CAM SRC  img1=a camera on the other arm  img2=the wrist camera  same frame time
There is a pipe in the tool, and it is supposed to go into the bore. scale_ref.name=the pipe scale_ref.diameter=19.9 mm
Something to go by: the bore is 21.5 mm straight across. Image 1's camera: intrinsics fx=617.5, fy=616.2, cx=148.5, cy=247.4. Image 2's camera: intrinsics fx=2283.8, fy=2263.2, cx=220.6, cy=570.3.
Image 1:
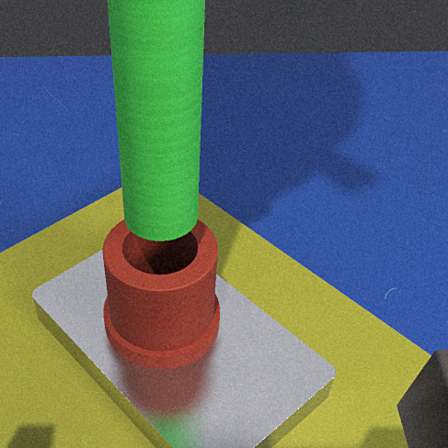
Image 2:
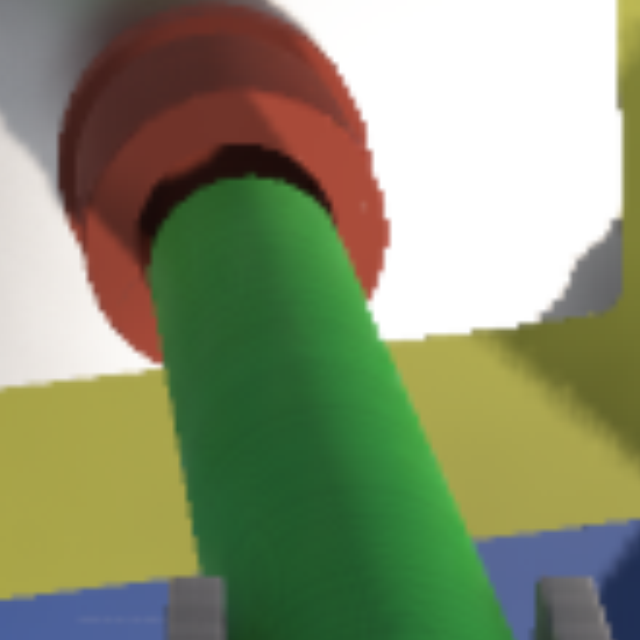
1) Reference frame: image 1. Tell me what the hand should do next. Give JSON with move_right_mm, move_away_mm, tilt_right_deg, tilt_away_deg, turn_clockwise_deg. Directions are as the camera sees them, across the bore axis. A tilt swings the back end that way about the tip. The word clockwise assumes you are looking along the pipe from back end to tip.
{"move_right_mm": -0.4, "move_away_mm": -0.3, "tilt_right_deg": 0, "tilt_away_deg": 0, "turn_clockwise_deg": 0}
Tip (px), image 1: (160, 215)
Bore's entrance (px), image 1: (160, 246)
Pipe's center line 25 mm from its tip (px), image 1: (159, 138)
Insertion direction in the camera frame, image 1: [0.03, 0.71, 0.71]
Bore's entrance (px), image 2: (236, 242)
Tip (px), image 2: (247, 271)
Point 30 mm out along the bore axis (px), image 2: (265, 337)
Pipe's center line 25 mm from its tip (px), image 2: (272, 356)
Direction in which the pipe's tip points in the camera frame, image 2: [-0.08, -0.43, 0.90]
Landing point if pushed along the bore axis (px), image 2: (236, 237)
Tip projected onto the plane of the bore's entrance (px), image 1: (161, 246)
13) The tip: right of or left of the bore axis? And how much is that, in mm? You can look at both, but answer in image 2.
0.1 mm right
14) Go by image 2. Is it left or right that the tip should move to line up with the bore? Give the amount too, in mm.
0.1 mm left
